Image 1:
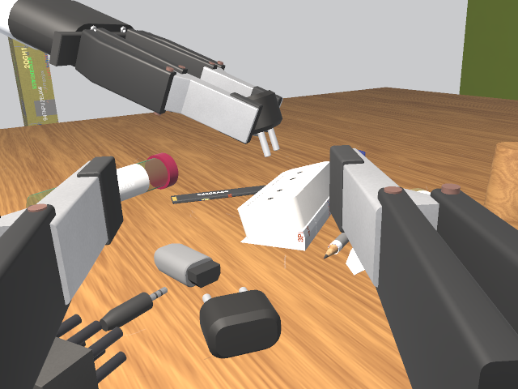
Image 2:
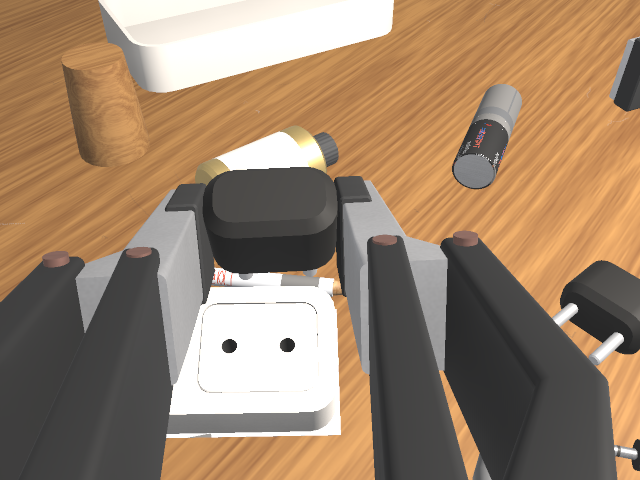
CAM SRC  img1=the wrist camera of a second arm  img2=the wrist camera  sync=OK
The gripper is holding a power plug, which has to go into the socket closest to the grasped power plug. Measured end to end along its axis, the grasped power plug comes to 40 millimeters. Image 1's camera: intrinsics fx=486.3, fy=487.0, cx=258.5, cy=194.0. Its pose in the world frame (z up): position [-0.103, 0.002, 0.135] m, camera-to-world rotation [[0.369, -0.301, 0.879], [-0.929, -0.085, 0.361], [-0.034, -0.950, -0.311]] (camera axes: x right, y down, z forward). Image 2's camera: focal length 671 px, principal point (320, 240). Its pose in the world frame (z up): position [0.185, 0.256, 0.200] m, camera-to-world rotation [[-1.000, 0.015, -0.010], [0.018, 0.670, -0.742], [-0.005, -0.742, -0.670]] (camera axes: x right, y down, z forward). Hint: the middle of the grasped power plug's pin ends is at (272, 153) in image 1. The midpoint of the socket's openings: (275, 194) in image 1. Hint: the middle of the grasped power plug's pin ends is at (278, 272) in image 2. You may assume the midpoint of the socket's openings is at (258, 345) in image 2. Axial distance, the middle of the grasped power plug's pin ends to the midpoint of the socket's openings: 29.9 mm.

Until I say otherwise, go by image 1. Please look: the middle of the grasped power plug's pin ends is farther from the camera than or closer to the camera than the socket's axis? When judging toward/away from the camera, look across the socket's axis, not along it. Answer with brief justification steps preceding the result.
Image 1: tip at (272, 153), socket at (275, 194)
Image 2: tip at (278, 272), socket at (258, 345)
Let g be the gap along the axis, d the offset away from image 1's camera, and s the offset to the right in image 1
s ≈ 6.6 mm
In image 1 it looks 26.9 mm out along the axis: 0.98 g + 0.21 d = 26.9
In image 2 it looks 9.9 mm across the axis (right is positive): -0.98 d - 0.2 s = 9.9
Solving: g = 29.9 mm, d = -11.4 mm
So: closer

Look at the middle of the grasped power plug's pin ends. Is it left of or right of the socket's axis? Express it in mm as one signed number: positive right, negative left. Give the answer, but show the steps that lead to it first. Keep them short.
Tip at (272, 153), socket at (275, 194)
Gap along the axis ≈ 29.9 mm
Pushed straight in, it lands at (285, 194)
Its miss has a component of 9.5 px right
Scale that way ≈ 1.44 px/mm
Offset = 9.5 / 1.44 = 6.6 mm
So: 6.6

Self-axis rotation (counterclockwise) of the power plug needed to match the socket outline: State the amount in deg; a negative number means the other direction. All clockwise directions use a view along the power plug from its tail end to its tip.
-2
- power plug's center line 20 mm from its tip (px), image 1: (263, 124)
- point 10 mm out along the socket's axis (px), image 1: (271, 181)
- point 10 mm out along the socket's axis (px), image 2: (255, 333)
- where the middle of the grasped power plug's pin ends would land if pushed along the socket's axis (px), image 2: (282, 315)

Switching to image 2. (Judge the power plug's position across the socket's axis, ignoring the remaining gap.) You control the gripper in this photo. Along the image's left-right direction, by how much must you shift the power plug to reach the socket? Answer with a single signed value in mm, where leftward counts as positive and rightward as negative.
+9.4 mm

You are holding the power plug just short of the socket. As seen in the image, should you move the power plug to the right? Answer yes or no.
No
